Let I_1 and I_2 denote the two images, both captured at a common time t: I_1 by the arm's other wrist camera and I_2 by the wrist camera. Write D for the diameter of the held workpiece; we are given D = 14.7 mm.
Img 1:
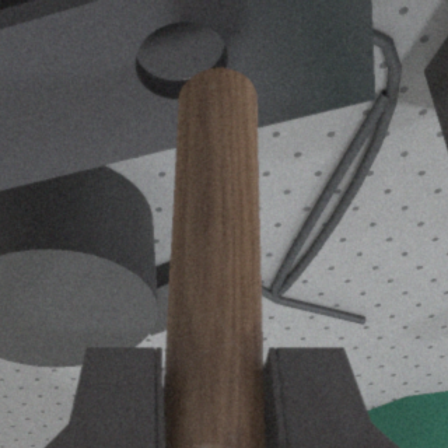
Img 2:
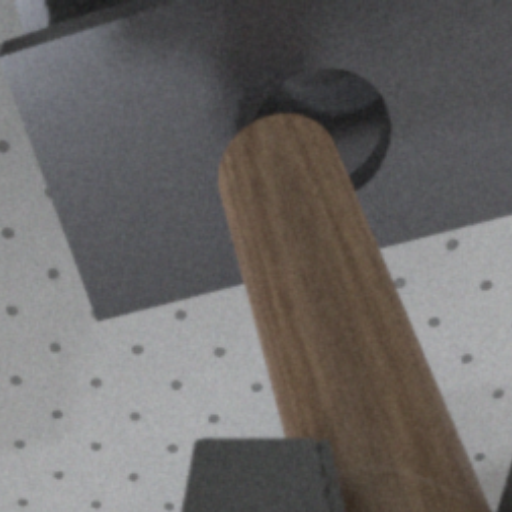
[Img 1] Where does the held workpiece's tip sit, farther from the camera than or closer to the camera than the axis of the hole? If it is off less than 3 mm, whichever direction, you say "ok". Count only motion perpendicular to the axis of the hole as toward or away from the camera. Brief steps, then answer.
Img 1: leading end at x=217, y=94, hole at x=181, y=62
Img 2: leading end at x=275, y=164, hole at x=320, y=139
Let g be the gap along the axis, d the offset away from img 1's camera, and s the offset to the right in img 1
s ≈ 6.3 mm
In img 1 it looks 6.4 mm out along the axis: 0.64 g + 0.77 d - 0.02 s = 6.4
In img 2 it looks 1.2 mm out along the axis: 0.42 g - 0.89 d - 0.16 s = 1.2
Solving: g = 8.4 mm, d = 1.5 mm
So: ok
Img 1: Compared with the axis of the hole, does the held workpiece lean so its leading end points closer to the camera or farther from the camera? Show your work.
Leading end at x=217, y=94
50 mm back along its center line: x=214, y=304
If it were straight, that would be at x=242, y=313
The difference has a component of 10.1 px closer to the camera
At about 3.48 px/mm, that's 10.1 / 3.48 = 2.9 mm
Its tail end leans asin(2.9 / 50) = 3° that way, so its leading end points farther from the camera
So: farther
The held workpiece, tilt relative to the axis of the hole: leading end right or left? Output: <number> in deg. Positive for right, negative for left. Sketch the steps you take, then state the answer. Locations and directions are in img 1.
Leading end at x=217, y=94
50 mm back along its center line: x=214, y=304
If it were straight, that would be at x=242, y=313
The difference has a component of 27.3 px left
At about 6.36 px/mm, that's 27.3 / 6.36 = 4.3 mm
Its tail end leans asin(4.3 / 50) = 5° that way, so its leading end points right
So: 5
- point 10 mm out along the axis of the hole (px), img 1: x=184, y=98
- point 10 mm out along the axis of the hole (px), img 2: x=328, y=174
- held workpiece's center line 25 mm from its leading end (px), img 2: x=313, y=275
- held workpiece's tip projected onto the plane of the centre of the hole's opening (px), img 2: x=270, y=135
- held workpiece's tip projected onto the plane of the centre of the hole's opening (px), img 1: x=214, y=64
